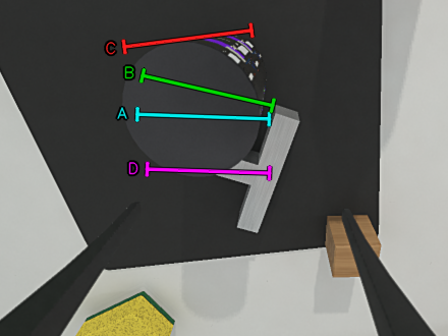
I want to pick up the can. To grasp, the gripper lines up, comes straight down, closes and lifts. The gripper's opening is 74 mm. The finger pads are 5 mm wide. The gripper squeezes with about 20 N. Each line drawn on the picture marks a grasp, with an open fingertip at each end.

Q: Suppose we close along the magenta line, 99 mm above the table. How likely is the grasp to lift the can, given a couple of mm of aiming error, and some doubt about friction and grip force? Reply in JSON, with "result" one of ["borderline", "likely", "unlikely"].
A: {"result": "unlikely"}
